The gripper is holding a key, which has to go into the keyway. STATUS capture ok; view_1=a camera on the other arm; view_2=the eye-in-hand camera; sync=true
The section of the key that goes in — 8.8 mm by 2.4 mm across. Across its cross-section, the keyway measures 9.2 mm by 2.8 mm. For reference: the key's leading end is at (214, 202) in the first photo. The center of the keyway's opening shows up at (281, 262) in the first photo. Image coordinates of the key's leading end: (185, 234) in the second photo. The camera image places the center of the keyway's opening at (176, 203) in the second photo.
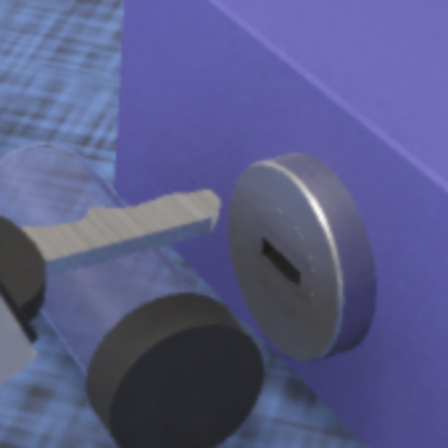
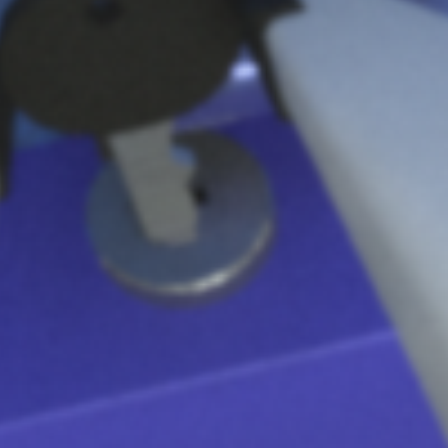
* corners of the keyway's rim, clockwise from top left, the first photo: (263, 236), (301, 272), (299, 289), (261, 253)
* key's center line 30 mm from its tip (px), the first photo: (1, 257)
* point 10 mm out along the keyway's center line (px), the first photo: (216, 280)
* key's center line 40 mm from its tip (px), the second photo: (115, 40)
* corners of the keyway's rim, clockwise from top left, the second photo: (143, 203), (205, 186), (209, 203), (147, 219)
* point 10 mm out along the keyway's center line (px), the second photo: (162, 164)
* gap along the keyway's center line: 11.1 mm
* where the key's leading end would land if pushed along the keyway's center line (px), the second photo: (199, 276)
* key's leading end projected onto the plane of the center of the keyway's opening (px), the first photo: (287, 182)
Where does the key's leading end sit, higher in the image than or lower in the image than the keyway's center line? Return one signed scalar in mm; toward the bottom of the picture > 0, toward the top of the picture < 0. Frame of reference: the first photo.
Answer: -9.9
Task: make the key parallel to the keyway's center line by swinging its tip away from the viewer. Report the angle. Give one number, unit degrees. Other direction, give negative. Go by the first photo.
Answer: 0.0
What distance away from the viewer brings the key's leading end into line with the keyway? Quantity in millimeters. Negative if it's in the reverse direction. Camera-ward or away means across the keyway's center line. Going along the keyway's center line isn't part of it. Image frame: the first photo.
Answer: 7.1
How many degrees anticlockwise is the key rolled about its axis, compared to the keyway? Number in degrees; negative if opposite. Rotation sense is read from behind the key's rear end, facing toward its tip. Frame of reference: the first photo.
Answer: 0.0
